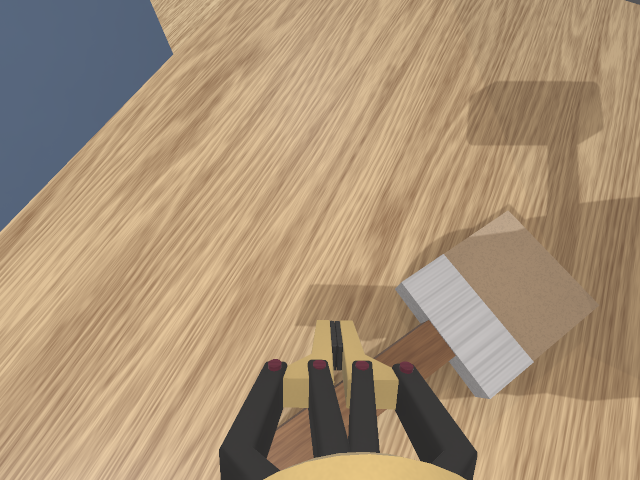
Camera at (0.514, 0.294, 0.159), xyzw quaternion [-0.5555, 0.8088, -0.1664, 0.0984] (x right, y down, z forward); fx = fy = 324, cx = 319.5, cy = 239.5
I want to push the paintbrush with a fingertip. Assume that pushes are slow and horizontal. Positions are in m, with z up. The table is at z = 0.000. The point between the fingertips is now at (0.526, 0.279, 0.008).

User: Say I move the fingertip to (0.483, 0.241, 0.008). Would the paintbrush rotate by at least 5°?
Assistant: Yes.

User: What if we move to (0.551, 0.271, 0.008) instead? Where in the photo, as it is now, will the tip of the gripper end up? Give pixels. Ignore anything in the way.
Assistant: (329, 276)

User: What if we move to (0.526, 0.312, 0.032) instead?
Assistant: (254, 358)

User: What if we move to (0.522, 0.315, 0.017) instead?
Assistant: (256, 372)

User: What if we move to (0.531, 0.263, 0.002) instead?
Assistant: (360, 311)

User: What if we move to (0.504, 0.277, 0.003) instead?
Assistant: (355, 380)

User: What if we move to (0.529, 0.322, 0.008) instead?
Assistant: (237, 361)

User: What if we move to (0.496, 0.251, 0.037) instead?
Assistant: (445, 374)
